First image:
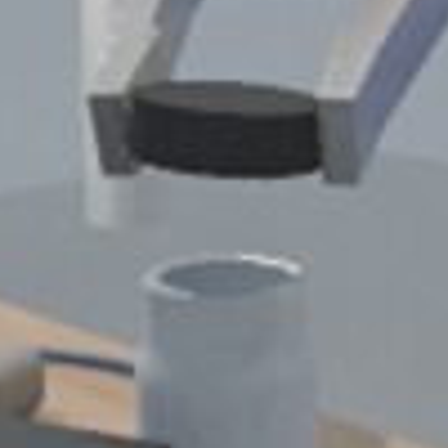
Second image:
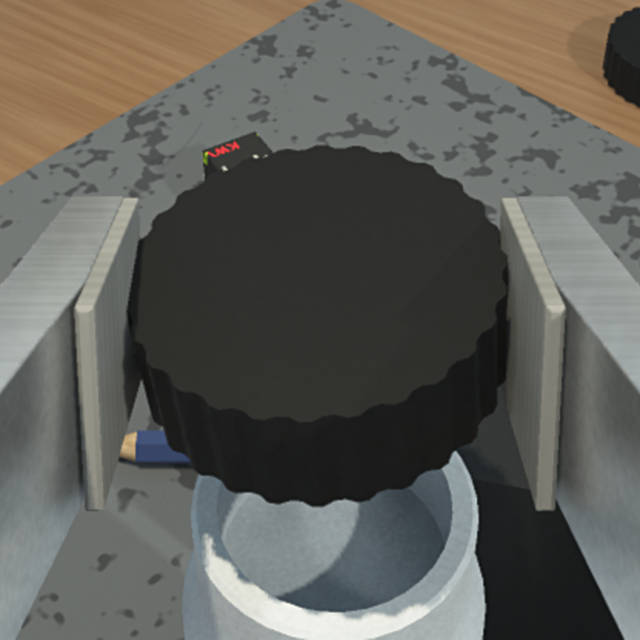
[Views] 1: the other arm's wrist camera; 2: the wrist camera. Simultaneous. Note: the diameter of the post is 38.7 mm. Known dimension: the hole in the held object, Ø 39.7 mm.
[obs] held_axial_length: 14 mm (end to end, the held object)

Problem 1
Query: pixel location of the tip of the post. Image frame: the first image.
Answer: (225, 275)

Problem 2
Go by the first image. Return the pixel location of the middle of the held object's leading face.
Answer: (227, 158)

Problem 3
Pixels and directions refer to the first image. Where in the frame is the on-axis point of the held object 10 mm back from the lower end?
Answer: (230, 114)

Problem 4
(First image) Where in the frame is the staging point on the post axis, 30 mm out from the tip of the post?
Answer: (223, 149)

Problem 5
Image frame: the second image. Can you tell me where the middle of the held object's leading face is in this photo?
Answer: (324, 350)

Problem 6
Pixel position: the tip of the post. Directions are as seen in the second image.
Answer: (334, 502)

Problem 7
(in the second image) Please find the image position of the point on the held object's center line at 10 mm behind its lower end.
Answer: (317, 293)

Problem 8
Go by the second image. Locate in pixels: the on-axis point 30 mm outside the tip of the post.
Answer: (336, 354)

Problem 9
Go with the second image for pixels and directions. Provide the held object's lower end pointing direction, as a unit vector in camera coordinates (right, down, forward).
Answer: [0.09, 0.80, 0.59]

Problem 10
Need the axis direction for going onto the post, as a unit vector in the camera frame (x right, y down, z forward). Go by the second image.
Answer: [0.00, 0.80, 0.61]

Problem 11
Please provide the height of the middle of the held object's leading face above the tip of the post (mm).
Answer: 28

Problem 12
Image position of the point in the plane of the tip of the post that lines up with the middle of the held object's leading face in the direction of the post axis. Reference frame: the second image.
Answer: (324, 489)

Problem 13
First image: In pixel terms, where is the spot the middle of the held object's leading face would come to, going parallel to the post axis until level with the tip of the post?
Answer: (228, 278)

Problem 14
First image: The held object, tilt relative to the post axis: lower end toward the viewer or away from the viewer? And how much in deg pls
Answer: 2.0° away

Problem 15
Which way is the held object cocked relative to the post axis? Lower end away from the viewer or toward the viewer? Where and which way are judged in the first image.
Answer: away

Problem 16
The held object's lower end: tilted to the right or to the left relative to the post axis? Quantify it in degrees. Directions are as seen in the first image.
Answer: 4.7° left

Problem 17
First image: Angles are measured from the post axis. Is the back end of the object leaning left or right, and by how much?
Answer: Right, 4.7°

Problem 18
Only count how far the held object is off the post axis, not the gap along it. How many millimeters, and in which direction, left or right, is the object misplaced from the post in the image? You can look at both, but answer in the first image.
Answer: 1 mm, right

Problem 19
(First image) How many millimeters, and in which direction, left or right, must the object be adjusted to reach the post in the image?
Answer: 1 mm, left

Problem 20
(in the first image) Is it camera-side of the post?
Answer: Yes.

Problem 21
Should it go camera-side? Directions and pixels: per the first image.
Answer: No.
